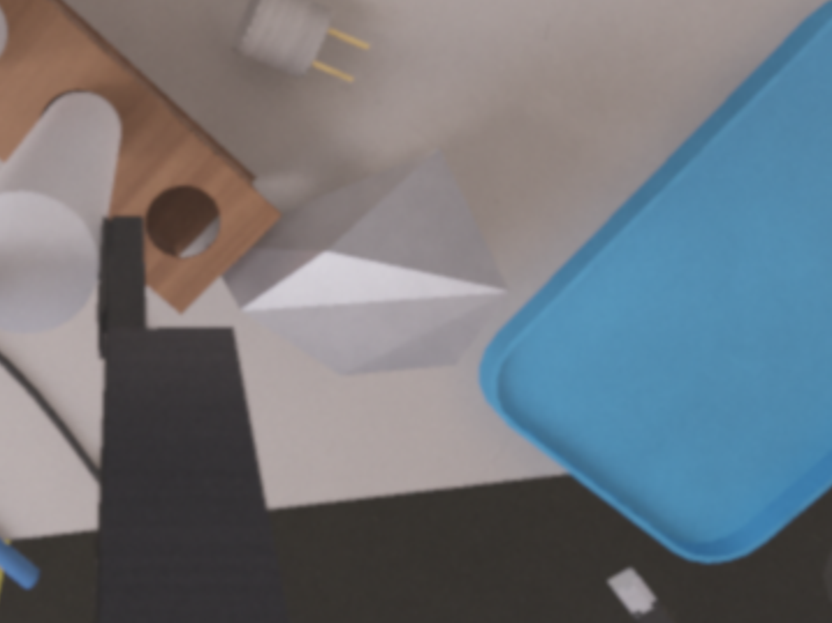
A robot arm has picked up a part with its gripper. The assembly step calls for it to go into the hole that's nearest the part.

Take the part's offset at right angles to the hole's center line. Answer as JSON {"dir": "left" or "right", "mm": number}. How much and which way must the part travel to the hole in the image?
{"dir": "left", "mm": 1.7}
